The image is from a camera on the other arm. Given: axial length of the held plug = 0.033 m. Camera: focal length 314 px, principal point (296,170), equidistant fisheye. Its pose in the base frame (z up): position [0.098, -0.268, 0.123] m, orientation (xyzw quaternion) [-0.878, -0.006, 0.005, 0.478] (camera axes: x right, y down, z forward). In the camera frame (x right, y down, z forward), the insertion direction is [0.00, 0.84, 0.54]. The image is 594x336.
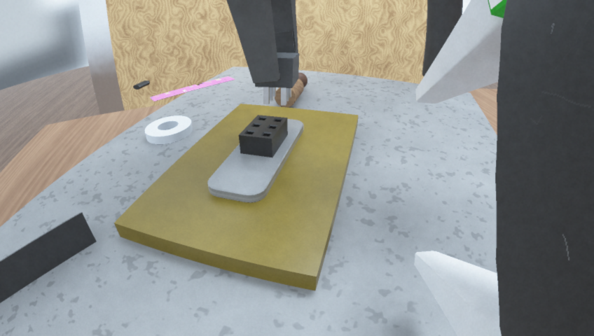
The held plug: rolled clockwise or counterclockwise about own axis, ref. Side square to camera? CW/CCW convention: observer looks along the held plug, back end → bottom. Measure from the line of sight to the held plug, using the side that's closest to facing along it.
clockwise
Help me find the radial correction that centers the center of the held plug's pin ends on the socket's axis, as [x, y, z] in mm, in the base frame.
[-9.0, -16.6, 0.0]
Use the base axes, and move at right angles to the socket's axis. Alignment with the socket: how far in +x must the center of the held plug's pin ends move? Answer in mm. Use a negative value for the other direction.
-9.0
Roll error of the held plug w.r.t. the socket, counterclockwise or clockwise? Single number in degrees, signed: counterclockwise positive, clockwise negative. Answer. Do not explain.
+8.3
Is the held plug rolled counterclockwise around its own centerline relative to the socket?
yes
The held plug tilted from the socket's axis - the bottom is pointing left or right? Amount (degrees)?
left, 2.3 degrees
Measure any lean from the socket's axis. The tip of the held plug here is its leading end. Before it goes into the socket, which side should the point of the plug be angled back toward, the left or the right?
It should be angled back toward the right.
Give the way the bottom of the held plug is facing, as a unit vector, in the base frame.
[-0.03, -0.11, -0.99]
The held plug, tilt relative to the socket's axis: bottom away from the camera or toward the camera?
toward
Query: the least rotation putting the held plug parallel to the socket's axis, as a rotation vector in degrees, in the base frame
[6, -2, 0]
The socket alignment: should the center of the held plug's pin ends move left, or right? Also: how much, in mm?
left, 10.6 mm
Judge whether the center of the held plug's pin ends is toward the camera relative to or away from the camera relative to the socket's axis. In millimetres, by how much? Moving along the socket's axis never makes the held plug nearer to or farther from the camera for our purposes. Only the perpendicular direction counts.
away, 15.6 mm
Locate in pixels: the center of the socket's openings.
(264,125)
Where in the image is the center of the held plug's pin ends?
(278,100)
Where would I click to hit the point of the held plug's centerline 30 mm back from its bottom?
(278,59)
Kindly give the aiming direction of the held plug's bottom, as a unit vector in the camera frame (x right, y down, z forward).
[-0.03, 0.89, 0.45]
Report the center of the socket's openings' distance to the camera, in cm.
22.0 cm
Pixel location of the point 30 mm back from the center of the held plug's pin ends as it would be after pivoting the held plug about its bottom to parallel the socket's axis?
(277,60)
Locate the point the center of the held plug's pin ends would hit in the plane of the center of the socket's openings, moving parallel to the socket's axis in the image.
(278,116)
